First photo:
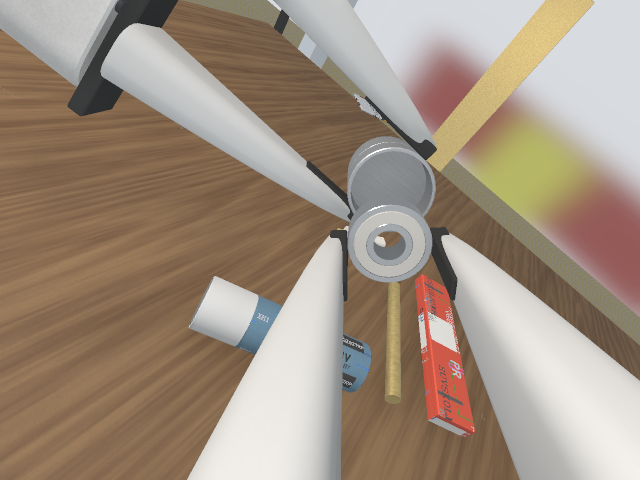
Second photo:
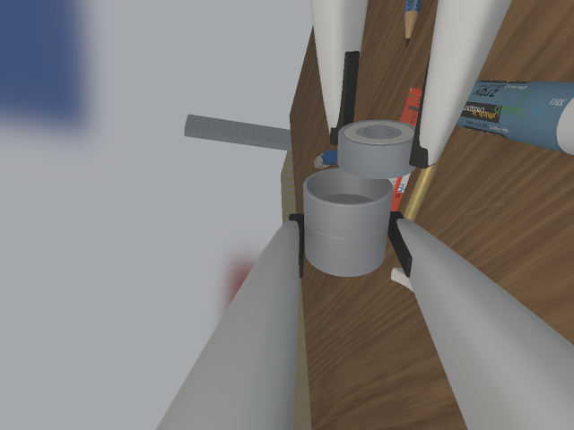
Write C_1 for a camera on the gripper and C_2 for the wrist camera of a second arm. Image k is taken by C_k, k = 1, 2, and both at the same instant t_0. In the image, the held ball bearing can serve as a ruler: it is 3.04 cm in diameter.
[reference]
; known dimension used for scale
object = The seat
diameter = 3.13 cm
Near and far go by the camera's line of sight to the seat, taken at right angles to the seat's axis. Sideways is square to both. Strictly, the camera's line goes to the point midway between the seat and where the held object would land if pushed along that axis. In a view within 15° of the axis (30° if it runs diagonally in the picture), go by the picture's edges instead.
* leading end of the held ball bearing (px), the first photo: (386, 233)
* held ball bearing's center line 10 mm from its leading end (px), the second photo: (378, 137)
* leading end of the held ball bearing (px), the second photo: (376, 161)
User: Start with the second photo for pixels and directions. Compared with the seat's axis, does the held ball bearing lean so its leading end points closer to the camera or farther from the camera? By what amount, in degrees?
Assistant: farther, 2°
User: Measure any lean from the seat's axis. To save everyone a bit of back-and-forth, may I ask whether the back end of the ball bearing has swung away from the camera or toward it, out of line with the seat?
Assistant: Toward
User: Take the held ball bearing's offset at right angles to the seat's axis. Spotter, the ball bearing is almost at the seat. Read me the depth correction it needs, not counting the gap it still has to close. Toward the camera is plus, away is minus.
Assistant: +11.6 mm
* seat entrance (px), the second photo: (347, 184)
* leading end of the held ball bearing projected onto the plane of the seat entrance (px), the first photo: (385, 229)
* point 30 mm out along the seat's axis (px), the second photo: (351, 103)
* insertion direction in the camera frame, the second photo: [0.05, 0.86, 0.51]
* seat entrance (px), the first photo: (391, 192)
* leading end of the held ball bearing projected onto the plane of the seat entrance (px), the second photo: (374, 173)
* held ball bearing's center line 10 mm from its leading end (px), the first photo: (388, 243)
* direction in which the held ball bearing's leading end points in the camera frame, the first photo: [0.09, -0.36, 0.93]
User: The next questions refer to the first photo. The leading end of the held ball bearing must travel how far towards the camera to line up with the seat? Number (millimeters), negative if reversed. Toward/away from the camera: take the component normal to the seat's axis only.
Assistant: 14.2
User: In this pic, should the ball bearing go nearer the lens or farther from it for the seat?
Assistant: Nearer
